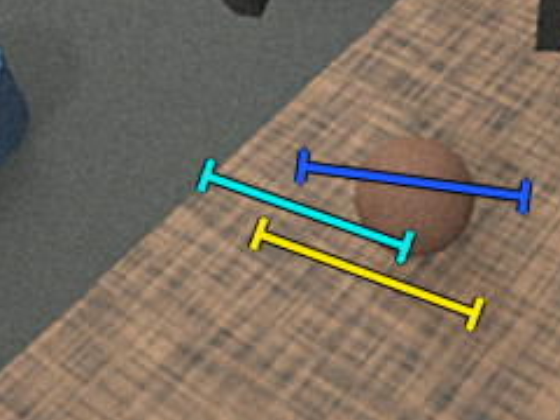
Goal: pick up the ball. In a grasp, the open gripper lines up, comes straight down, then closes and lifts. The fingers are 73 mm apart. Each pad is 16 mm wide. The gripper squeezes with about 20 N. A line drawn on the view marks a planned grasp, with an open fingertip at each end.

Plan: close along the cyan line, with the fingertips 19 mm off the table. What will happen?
A finger hits the ball on the way in.
